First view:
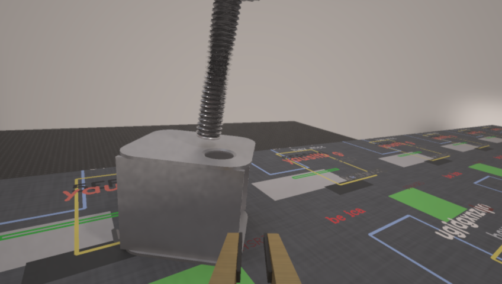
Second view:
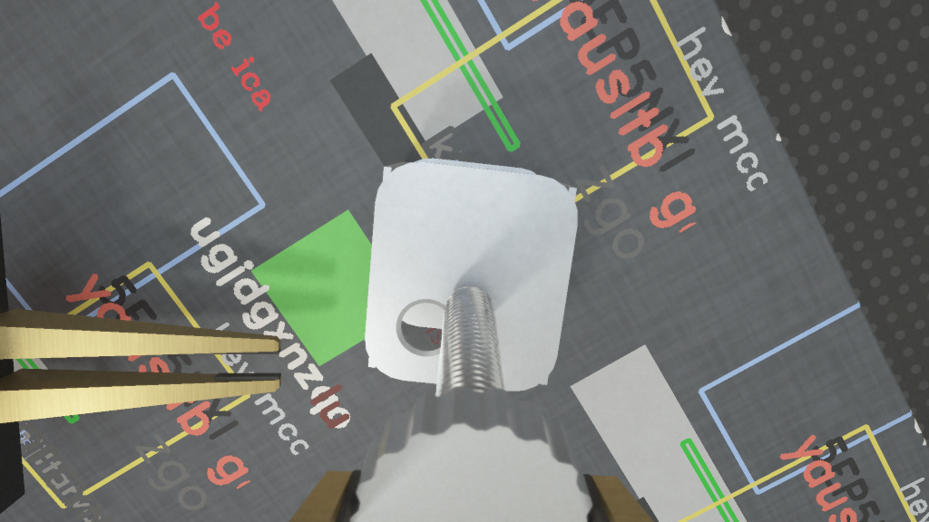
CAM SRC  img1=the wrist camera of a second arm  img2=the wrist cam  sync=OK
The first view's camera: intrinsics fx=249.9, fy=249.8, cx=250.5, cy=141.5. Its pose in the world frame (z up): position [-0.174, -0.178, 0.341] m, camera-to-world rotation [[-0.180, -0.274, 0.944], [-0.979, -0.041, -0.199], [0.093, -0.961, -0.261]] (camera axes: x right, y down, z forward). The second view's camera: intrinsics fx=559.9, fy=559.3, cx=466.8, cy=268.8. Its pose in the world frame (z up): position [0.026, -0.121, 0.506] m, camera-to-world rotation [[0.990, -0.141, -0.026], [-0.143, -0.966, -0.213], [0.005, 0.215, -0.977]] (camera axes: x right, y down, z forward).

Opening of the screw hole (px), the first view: (219, 153)
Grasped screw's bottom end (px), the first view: (208, 136)
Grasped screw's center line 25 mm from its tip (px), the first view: (212, 105)
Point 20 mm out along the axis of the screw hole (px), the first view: (221, 126)
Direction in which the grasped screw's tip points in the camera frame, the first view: [-0.18, 0.95, 0.26]
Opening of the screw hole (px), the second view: (426, 328)
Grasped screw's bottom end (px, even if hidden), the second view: (469, 308)
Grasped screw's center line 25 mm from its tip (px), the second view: (469, 334)
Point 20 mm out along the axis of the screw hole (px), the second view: (422, 344)
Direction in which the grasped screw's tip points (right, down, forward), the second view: [0.00, -0.30, 0.95]
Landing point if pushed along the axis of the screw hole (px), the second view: (469, 303)
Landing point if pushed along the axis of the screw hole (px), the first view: (207, 145)
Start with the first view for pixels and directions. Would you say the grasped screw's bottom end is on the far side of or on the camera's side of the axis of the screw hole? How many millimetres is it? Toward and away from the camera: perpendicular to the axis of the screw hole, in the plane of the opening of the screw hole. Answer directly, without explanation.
18.8 mm to the far side
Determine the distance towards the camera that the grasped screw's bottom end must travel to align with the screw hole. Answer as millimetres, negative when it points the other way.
18.8
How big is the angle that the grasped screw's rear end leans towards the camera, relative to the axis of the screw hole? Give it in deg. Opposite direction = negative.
0.7
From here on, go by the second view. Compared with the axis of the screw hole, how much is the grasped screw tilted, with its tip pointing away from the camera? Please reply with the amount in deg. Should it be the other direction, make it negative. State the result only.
-5.1
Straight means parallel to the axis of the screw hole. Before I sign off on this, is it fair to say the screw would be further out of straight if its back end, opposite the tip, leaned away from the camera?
Yes
